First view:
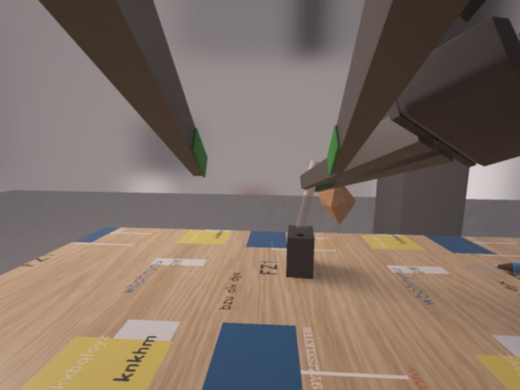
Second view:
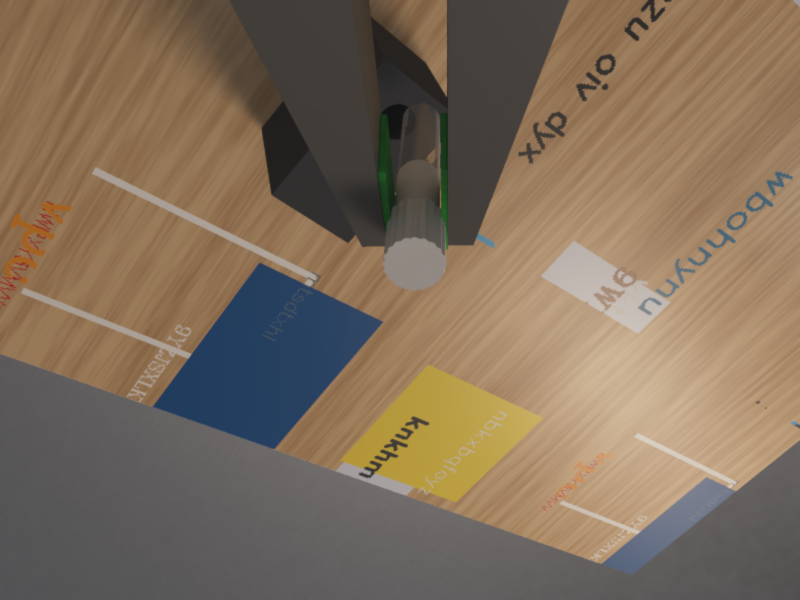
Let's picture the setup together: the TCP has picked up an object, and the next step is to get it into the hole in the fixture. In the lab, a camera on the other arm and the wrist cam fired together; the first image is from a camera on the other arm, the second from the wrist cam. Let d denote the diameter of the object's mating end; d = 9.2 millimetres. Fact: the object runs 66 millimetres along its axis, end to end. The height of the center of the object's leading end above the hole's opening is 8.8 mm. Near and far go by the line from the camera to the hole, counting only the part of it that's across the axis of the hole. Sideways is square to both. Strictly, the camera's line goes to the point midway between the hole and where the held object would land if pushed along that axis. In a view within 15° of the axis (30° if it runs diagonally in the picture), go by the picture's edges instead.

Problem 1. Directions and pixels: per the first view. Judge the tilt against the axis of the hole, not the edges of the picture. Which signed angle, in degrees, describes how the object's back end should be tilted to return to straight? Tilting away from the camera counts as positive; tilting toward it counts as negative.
-8°
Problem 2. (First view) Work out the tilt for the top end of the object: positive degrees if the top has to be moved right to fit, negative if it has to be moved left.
-11°
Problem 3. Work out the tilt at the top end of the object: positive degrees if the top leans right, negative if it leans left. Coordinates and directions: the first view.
+11°
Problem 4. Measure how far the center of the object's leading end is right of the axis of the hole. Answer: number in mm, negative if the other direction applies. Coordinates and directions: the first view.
-0.2
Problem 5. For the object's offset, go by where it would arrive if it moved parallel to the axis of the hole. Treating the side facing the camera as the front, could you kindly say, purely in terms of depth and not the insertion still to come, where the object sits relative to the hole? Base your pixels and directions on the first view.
In front of it
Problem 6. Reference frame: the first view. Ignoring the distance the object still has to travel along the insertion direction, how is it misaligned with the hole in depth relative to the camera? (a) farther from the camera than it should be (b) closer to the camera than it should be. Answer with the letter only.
b
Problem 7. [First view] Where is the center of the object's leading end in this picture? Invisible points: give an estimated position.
[300, 228]
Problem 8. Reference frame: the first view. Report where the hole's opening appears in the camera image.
[300, 235]
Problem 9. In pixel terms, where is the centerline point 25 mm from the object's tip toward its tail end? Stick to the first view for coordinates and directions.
[306, 203]
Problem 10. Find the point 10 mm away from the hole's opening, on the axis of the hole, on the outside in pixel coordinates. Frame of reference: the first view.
[301, 225]
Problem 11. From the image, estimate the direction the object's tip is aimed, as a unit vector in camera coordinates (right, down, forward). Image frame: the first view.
[-0.23, 0.97, 0.05]
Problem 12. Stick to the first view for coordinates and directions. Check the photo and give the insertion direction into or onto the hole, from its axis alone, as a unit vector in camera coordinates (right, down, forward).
[-0.01, 0.99, 0.16]
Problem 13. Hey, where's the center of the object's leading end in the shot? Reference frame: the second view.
[421, 119]
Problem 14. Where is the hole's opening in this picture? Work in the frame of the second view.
[396, 122]
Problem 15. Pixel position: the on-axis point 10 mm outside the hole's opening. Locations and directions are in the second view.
[404, 139]
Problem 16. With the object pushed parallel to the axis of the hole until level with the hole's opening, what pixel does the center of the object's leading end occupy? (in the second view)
[413, 104]
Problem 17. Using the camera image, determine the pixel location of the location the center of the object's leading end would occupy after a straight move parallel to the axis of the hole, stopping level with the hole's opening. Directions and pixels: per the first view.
[300, 236]
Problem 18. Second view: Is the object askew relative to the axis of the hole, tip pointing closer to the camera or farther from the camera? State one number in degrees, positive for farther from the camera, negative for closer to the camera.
+8
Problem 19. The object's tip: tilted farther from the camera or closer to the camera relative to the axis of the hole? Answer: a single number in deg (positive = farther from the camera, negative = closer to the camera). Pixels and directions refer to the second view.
+8
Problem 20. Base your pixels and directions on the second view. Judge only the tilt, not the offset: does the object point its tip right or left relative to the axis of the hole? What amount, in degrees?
12° right
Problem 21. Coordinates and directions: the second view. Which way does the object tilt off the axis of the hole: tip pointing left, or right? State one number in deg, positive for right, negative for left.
+12
